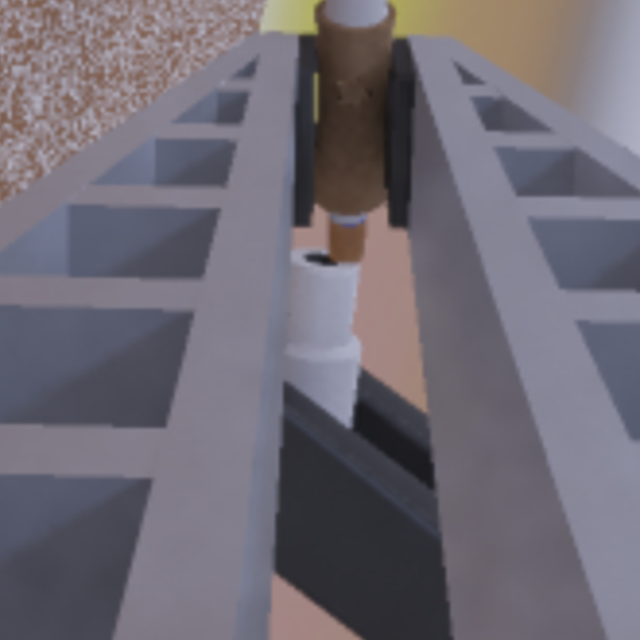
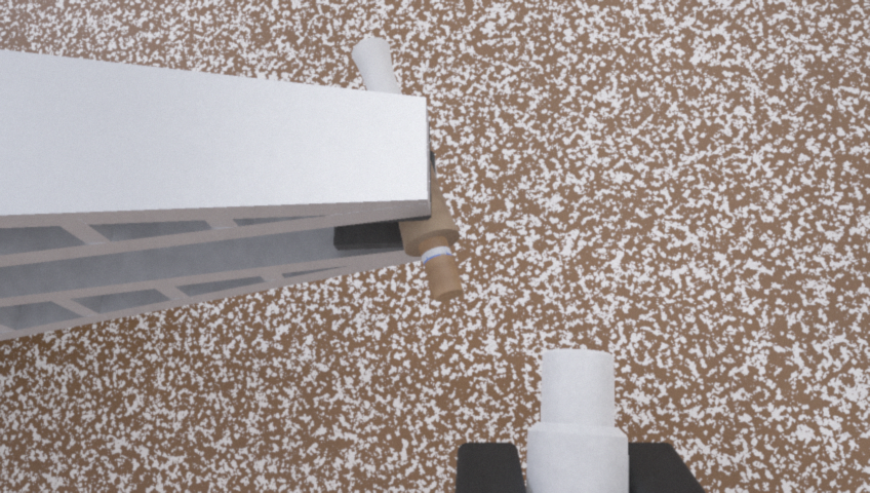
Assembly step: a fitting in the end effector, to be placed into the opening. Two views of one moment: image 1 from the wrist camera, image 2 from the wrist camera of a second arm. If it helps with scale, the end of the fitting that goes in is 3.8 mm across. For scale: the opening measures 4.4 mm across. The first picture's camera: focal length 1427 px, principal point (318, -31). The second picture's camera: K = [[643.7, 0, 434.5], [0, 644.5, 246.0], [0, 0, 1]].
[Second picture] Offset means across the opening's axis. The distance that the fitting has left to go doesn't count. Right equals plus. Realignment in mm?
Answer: 16.2 mm
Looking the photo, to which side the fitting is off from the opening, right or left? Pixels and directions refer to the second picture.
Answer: Left
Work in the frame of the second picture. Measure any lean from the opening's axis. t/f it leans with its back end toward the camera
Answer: false
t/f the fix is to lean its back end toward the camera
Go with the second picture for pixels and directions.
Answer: true
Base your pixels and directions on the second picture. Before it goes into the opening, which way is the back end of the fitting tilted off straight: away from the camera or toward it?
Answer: The back end is tilted 5.7° away from the camera.
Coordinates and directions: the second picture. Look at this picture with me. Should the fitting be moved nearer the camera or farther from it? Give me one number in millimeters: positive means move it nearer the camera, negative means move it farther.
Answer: -2.0 mm
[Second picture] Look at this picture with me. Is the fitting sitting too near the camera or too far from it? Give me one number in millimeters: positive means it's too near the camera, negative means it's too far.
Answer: +2.0 mm
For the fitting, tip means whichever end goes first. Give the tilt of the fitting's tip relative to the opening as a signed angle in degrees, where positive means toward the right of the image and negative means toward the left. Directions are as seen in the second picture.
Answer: +21.2°
